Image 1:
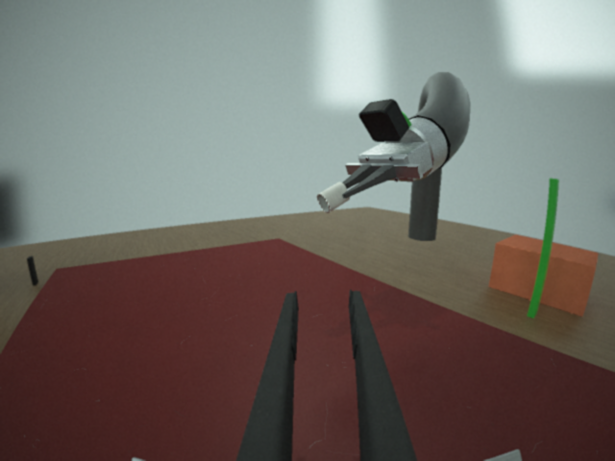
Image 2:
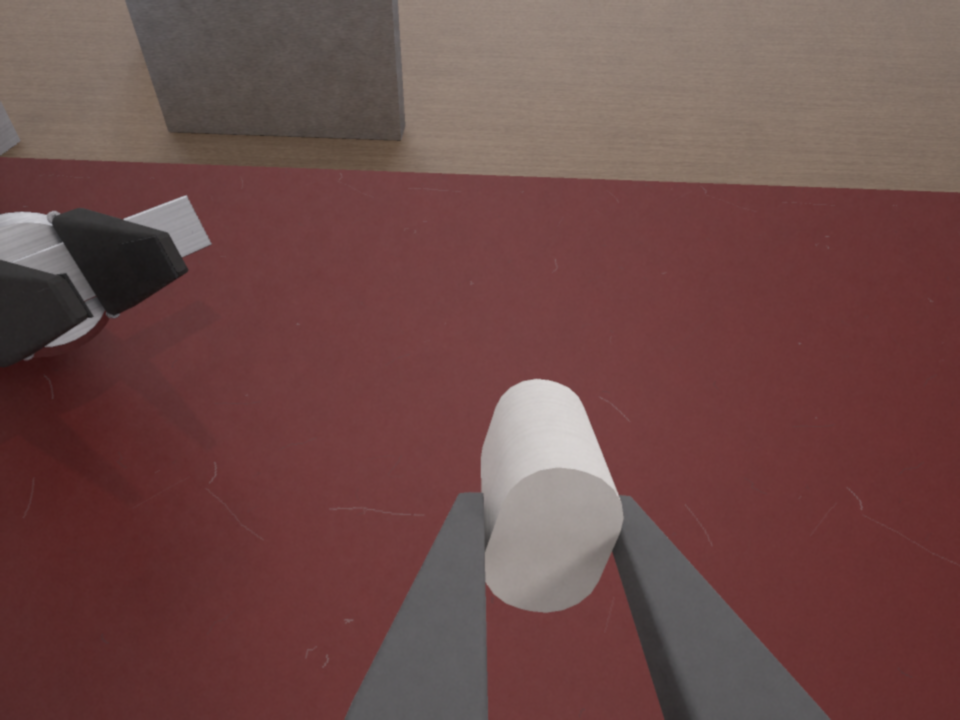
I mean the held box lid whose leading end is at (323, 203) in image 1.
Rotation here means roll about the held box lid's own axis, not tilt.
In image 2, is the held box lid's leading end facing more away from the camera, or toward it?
Away

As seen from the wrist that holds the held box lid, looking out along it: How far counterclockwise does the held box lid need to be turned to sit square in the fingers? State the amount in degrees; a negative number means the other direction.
15

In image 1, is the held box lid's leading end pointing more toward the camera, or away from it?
Toward
